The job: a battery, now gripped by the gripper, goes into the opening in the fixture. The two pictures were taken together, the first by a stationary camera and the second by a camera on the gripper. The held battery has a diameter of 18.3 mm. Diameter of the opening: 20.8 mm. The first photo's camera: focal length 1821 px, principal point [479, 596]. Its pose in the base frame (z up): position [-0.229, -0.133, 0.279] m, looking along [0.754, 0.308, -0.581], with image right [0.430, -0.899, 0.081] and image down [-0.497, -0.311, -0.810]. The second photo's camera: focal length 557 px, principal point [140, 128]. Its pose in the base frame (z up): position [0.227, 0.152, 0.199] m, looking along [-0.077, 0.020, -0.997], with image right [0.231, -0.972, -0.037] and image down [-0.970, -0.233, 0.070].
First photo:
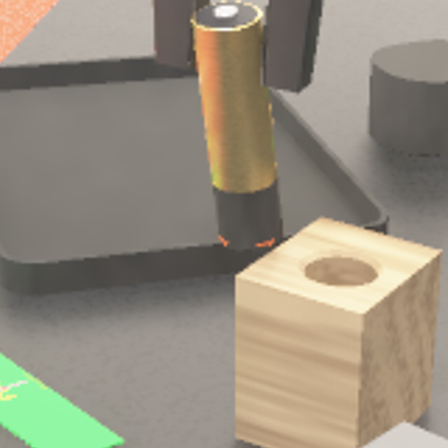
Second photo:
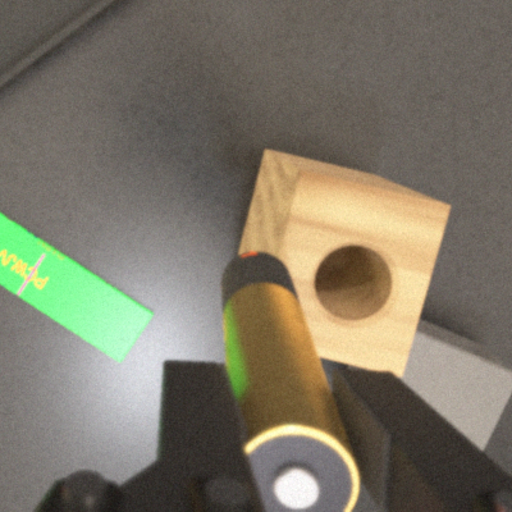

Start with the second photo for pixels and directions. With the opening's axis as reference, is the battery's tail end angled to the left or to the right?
left
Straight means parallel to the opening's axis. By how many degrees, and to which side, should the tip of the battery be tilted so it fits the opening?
4° to the left
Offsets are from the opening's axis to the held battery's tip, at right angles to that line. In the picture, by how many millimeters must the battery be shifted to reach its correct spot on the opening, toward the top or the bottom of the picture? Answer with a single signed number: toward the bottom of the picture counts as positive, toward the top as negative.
+1.6 mm
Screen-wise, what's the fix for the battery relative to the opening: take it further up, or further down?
Take it further down on the screen.
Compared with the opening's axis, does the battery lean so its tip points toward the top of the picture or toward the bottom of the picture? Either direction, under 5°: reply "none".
up
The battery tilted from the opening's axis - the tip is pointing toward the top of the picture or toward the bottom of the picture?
up
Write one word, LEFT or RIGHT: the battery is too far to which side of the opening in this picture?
LEFT
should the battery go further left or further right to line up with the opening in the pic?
further right
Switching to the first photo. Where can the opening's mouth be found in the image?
[341, 267]
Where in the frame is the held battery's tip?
[251, 235]
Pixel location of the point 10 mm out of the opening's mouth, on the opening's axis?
[342, 235]
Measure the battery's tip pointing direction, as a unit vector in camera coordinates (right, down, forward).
[0.02, 0.76, 0.65]
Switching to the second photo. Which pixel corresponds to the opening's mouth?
[355, 285]
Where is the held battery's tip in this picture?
[256, 283]
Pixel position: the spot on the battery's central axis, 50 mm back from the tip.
[281, 414]
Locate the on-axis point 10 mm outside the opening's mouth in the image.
[368, 299]
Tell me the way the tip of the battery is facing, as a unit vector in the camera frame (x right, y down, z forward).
[0.11, -0.18, 0.98]
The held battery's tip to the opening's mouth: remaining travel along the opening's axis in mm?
4.3 mm
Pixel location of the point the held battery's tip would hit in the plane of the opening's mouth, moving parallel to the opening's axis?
[253, 277]
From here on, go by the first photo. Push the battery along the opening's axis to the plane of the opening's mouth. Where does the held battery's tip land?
[251, 250]
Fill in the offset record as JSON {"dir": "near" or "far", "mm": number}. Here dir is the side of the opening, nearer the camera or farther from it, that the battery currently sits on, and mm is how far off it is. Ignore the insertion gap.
{"dir": "far", "mm": 9.1}
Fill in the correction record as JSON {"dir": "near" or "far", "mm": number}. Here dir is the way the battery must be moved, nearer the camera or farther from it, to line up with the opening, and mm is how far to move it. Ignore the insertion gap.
{"dir": "near", "mm": 9.1}
